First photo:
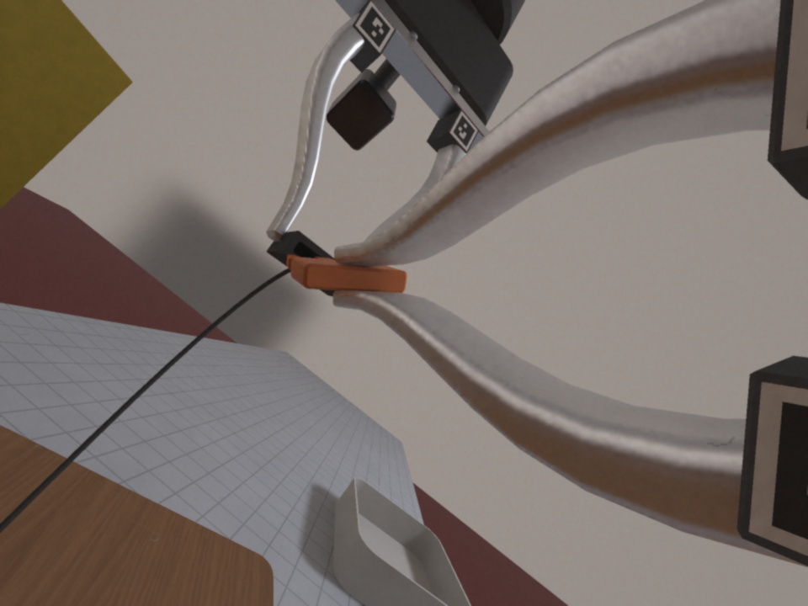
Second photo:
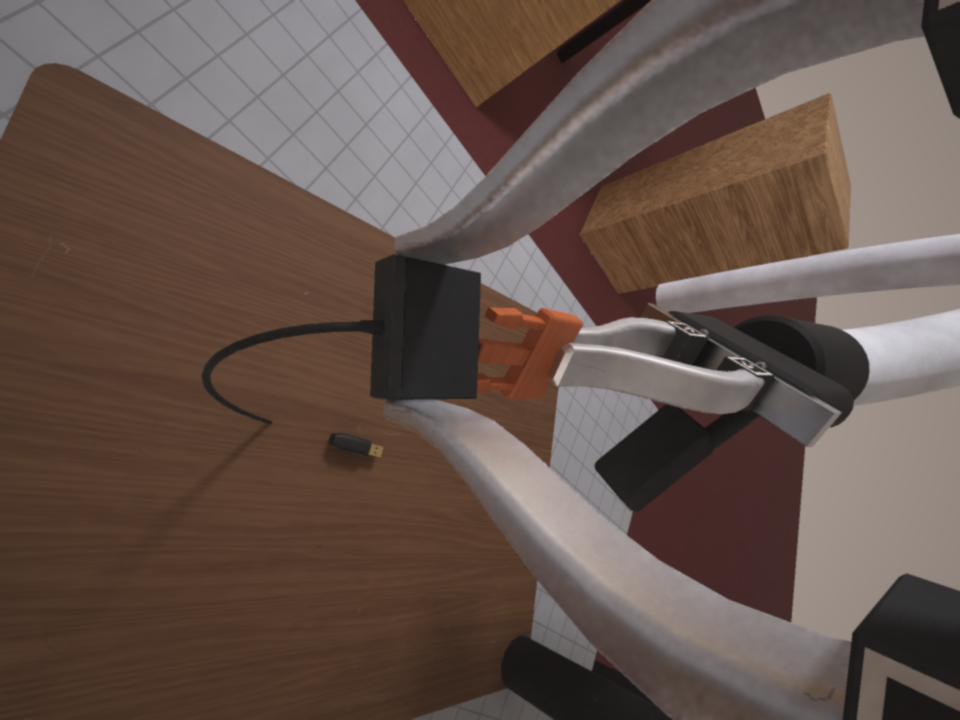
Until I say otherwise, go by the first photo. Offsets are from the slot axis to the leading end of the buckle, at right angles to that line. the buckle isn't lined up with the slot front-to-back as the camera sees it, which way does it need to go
back, away from the camera

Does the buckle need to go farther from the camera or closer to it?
Farther from the camera, by 4 mm.

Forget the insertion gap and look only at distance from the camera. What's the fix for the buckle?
Move it away from the camera.

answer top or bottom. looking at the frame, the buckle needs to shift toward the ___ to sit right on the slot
bottom

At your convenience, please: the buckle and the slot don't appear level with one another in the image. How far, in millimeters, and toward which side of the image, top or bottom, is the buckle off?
Toward the top, 2 mm

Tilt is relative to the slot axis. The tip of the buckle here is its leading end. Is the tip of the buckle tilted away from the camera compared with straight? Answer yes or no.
yes

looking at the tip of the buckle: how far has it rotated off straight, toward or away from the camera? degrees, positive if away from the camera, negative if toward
+3°

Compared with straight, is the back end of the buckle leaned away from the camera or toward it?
Toward the camera

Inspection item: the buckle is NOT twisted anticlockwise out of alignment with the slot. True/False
False

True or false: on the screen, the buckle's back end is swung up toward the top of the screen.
False

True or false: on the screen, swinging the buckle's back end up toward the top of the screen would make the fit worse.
False
